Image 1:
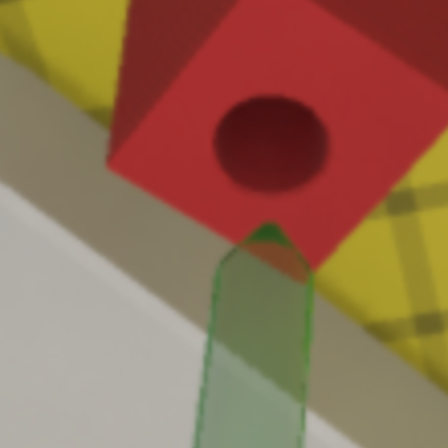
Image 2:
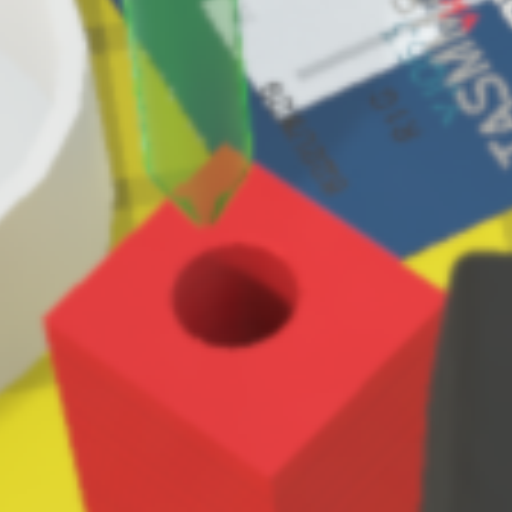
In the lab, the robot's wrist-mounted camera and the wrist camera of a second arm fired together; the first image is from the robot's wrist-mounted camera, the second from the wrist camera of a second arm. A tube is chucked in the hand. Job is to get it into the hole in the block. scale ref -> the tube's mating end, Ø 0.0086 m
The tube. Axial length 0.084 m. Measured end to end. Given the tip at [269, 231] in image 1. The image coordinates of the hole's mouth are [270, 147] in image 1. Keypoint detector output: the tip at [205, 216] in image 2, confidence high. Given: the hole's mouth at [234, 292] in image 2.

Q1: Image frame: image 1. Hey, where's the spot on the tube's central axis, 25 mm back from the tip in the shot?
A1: [251, 410]

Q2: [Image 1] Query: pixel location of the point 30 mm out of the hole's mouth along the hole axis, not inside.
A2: [263, 352]

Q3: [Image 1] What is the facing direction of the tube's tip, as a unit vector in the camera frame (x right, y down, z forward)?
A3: [0.06, -0.66, 0.75]

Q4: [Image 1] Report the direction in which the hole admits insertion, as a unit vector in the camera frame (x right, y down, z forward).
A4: [0.02, -0.68, 0.74]

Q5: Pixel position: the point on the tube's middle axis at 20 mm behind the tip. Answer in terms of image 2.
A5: [187, 57]

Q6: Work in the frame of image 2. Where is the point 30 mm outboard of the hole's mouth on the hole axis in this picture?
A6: [202, 73]

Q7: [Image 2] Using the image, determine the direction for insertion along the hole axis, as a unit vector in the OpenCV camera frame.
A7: [0.04, 0.54, 0.84]

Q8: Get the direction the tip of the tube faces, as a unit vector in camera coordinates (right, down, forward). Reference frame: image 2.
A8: [0.02, 0.57, 0.82]

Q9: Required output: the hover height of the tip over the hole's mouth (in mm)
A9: 11 mm

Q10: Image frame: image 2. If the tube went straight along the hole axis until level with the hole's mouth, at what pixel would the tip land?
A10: [216, 293]

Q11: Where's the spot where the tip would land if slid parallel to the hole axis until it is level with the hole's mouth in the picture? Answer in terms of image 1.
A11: [272, 160]

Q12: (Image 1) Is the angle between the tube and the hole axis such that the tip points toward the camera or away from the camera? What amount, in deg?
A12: away, 1°

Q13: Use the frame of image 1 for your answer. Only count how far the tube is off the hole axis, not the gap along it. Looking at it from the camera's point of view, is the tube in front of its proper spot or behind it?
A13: behind

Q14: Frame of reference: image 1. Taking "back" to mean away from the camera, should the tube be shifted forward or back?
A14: forward
